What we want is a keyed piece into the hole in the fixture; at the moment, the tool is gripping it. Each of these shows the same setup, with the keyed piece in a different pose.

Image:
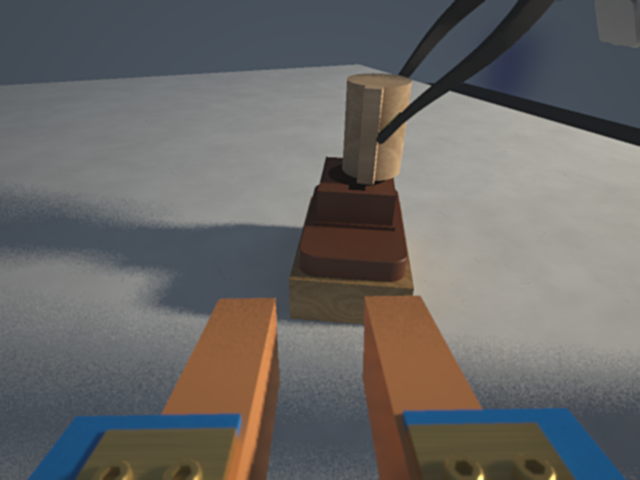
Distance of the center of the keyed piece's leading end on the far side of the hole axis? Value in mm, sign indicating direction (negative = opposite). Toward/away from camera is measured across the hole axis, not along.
+10.7

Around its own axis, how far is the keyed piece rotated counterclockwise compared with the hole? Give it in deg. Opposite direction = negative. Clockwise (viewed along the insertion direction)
-9

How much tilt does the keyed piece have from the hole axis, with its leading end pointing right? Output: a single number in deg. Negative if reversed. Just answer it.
0

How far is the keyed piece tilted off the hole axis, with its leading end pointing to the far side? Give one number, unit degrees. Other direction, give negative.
+1

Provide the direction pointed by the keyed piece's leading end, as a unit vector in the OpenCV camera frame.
[-0.02, 0.83, 0.55]

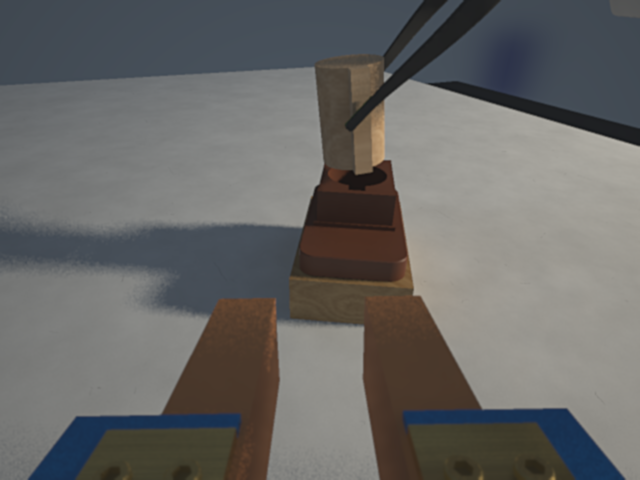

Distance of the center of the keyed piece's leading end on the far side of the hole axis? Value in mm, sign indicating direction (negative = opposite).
-4.5

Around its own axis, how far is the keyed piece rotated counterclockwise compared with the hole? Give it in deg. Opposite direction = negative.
+15

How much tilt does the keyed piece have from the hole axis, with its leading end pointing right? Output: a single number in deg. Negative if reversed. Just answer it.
+6

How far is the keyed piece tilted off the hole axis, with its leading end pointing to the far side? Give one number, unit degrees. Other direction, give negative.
+2

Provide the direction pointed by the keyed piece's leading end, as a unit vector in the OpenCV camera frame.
[0.09, 0.83, 0.55]

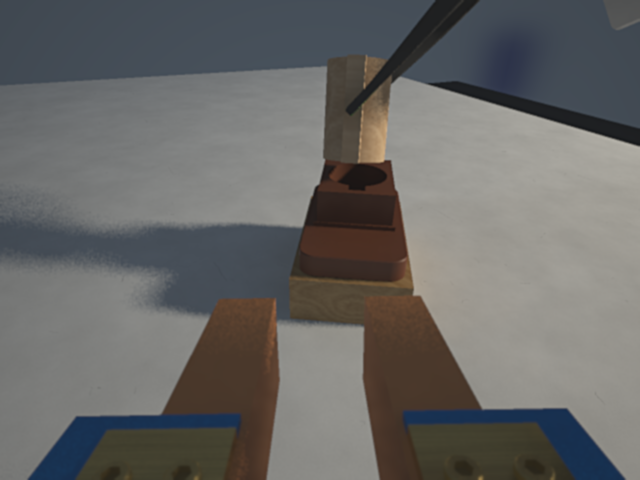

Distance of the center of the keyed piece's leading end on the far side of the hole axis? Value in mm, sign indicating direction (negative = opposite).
-5.4

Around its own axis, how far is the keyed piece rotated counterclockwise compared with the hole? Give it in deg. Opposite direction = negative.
-4

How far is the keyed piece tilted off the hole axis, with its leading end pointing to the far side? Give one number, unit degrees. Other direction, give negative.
-15

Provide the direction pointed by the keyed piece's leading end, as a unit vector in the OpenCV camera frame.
[-0.04, 0.95, 0.29]

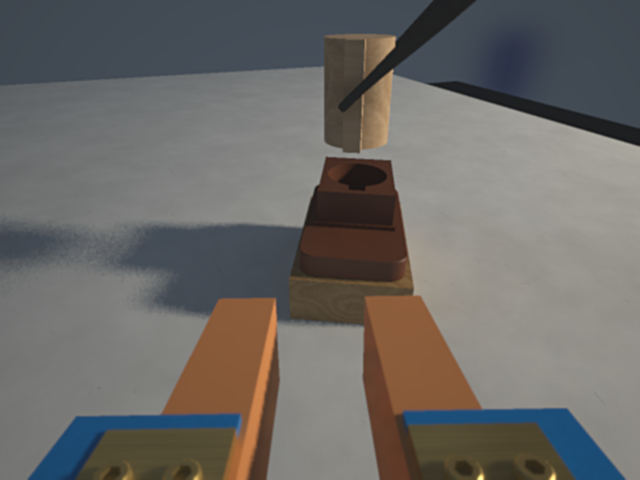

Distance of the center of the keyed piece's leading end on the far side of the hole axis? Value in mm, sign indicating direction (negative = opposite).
-6.0

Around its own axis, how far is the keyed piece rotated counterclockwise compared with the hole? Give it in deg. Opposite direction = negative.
-4

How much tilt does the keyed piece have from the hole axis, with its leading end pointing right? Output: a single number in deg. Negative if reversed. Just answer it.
+2

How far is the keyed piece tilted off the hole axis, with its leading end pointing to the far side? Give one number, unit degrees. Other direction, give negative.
-2

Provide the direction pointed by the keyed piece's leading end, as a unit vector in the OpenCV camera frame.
[0.01, 0.86, 0.51]

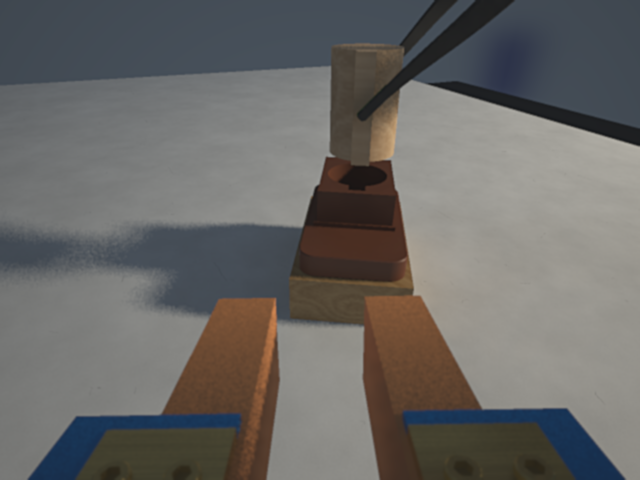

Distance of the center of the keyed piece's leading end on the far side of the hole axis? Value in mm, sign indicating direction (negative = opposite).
-14.1

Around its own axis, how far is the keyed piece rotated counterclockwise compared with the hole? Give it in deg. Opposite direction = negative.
-2

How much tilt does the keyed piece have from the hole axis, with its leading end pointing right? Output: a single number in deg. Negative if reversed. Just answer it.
+1

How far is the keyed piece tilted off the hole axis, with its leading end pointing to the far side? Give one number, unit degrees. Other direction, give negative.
-2

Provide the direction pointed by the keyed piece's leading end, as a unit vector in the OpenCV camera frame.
[0.00, 0.86, 0.51]

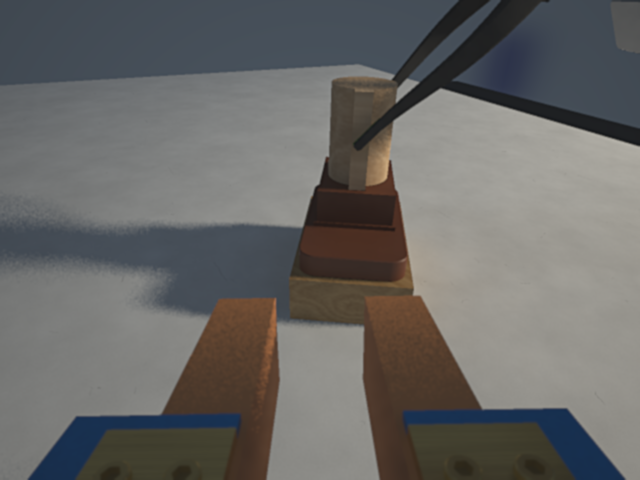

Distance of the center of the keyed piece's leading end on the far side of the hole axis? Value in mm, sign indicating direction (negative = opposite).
0.0

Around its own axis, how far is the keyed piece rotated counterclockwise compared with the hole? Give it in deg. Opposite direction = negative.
0

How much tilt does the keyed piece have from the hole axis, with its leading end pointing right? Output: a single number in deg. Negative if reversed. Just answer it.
0

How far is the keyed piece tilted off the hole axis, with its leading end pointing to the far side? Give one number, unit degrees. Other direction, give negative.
0

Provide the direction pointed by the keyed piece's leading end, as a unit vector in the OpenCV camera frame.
[-0.02, 0.84, 0.54]

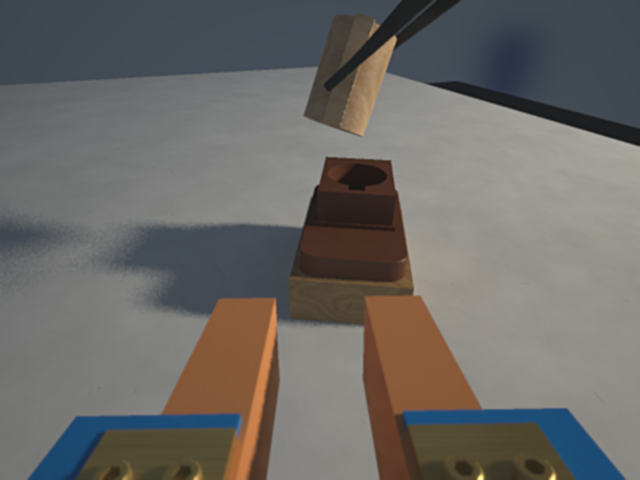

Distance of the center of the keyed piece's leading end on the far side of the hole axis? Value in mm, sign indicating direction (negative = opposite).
-2.6

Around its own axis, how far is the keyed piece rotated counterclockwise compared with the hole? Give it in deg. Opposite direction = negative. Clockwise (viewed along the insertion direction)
-2

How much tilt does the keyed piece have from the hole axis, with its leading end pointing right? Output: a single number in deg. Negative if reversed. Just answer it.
-16

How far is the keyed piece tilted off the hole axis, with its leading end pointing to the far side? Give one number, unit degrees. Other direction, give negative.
-19

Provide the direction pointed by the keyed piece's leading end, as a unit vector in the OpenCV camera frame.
[-0.31, 0.92, 0.24]
